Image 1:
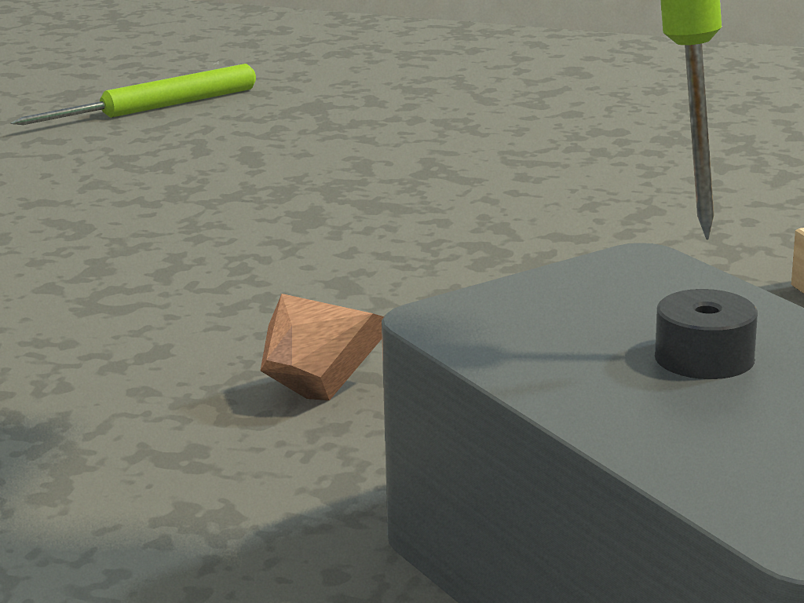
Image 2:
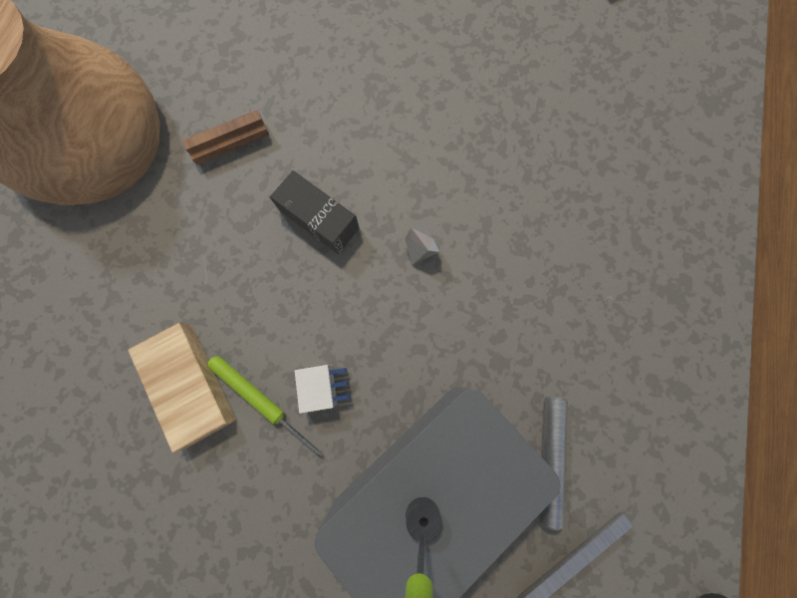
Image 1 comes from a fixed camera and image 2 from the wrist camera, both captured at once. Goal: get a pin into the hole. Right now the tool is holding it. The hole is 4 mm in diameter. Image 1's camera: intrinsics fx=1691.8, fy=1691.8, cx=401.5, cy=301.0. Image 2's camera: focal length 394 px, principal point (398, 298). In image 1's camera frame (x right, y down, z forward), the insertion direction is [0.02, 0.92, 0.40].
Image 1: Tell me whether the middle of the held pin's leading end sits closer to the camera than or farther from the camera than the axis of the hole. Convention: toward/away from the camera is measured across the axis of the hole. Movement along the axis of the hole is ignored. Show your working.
Image 1: tip at (707, 239), hole at (707, 307)
Image 2: tip at (422, 534), hole at (424, 522)
Let g be the gap along the axis, d the offset away from image 1's camera, and s the offset to the right in image 1
s ≈ -0.6 mm
In image 1 it looks 11.3 mm out along the axis: 0.92 g + 0.4 d = 11.3
In image 2 it looks -1.6 mm across the axis (right is positive): -0.98 d + 0.19 s = -1.6
Solving: g = 11.6 mm, d = 1.5 mm
=> farther
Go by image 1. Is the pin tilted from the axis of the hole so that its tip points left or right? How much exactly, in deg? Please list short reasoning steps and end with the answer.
Tip at (707, 239)
30 mm back along its center line: (694, 61)
If it were straight, that would be at (716, 64)
The difference has a component of 22.5 px left
At about 6.33 px/mm, that's 22.5 / 6.33 = 3.6 mm
Its tail end leans asin(3.6 / 30) = 7° that way, so its tip points right
=> right, 7°
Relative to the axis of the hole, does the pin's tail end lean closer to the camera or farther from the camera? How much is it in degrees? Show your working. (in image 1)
If it were straight, the pin would be seen about 69° from end-on
It's seen about 74° from end-on
Its tail end leans 74 - 69 = 5° farther from the camera, so its tip points closer to the camera
=> farther, 5°
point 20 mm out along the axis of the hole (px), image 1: (713, 195)
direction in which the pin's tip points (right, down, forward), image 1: [0.12, 0.95, 0.30]
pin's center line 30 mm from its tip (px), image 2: (420, 578)
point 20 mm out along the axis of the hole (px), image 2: (427, 540)
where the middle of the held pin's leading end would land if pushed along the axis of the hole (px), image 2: (420, 524)
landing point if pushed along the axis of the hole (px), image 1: (703, 303)
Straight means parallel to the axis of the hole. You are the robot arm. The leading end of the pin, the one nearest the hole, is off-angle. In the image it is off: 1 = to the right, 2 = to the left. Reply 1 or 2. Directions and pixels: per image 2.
1
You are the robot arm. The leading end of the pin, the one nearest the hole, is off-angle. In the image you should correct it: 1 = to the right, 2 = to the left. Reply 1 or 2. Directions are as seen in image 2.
2
